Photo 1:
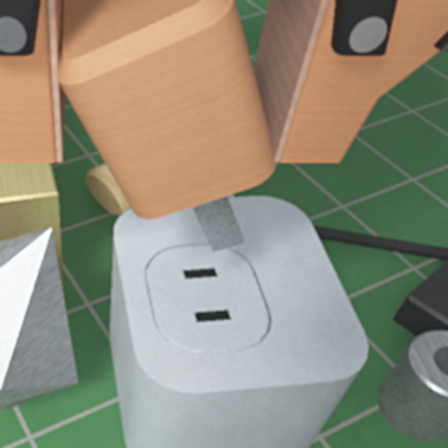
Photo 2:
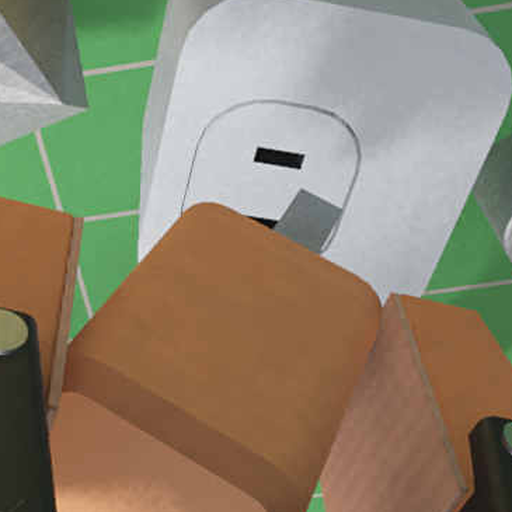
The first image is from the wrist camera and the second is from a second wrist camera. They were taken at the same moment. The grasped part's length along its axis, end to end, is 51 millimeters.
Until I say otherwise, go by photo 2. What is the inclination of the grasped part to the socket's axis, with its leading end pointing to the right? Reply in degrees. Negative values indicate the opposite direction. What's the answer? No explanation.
24
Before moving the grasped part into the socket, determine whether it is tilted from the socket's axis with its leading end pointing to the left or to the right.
Right
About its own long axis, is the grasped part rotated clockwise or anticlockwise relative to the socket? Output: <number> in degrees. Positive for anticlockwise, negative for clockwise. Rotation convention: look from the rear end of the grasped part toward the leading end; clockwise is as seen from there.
-6
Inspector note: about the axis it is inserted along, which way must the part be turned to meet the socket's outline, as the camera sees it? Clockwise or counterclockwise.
counterclockwise
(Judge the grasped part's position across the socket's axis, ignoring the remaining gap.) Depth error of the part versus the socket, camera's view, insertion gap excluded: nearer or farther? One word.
nearer
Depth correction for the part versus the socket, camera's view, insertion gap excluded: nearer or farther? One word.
farther
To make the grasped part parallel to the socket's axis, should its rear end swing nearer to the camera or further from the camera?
Further
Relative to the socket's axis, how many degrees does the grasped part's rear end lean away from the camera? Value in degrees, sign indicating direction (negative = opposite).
-10
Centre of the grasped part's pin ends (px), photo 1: [223, 222]
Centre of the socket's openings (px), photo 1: [206, 294]
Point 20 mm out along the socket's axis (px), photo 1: [221, 227]
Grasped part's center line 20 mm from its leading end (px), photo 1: [195, 152]
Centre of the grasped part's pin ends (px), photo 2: [303, 236]
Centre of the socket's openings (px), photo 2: [268, 192]
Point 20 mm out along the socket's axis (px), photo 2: [283, 272]
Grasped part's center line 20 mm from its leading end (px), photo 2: [253, 318]
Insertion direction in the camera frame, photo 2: [-0.01, -0.54, 0.84]
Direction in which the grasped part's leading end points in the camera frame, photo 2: [0.42, -0.44, 0.80]
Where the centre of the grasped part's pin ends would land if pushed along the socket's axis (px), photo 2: [288, 170]
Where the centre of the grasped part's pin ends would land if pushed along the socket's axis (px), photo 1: [210, 278]
